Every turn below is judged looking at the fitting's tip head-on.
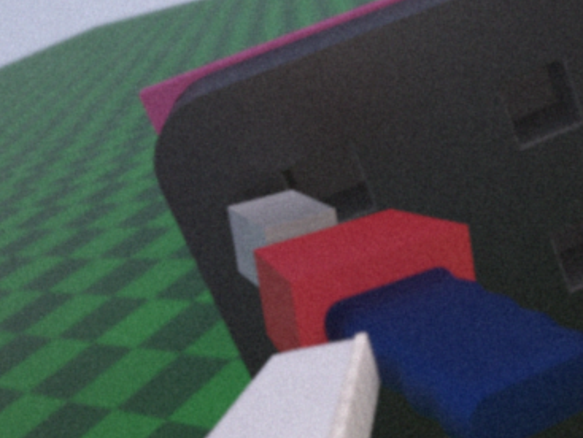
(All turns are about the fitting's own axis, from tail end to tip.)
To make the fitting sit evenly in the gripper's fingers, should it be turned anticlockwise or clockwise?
Clockwise
